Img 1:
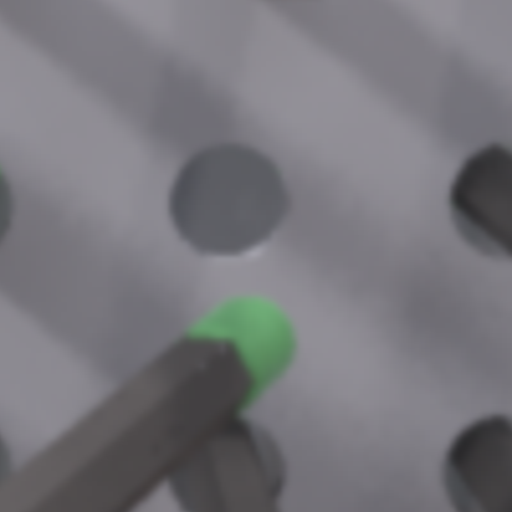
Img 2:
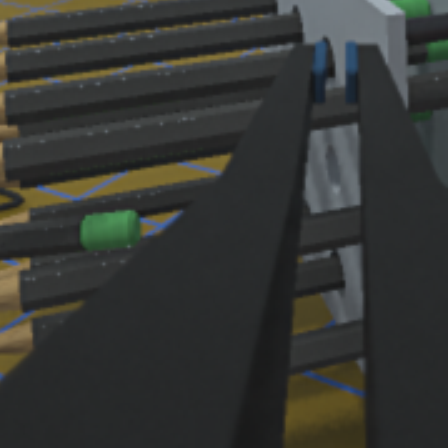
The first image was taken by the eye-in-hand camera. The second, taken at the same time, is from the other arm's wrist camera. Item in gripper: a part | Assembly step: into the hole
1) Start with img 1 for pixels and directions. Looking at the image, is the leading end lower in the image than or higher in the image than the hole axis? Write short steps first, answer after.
Leading end at (253, 338), hole at (229, 202)
Gap along the axis ≈ 42.3 mm
Pushed straight in, it lands at (220, 263)
Its miss has a component of 60.8 px down in the image
Scale that way ≈ 11.01 px/mm
Offset = 60.8 / 11.01 = 5.5 mm
Answer: lower
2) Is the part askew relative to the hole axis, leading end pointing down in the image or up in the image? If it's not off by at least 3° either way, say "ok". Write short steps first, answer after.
Leading end at (253, 338)
30 mm back along its center line: (125, 448)
If it were straight, that would be at (285, 409)
The difference has a component of 48.4 px down in the image
At about 14.53 px/mm, that's 48.4 / 14.53 = 3.3 mm
Its tail end leans asin(3.3 / 30) = 6° that way, so its leading end points up in the image
Answer: up
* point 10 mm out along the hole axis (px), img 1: (236, 216)
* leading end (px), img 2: (137, 227)
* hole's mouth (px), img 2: (333, 169)
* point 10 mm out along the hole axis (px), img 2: (288, 177)
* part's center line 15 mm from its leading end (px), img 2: (67, 235)
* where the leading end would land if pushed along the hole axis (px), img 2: (333, 191)
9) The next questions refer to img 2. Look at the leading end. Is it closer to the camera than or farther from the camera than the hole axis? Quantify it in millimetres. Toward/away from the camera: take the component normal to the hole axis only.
3.1 mm farther
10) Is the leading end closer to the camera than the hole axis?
no
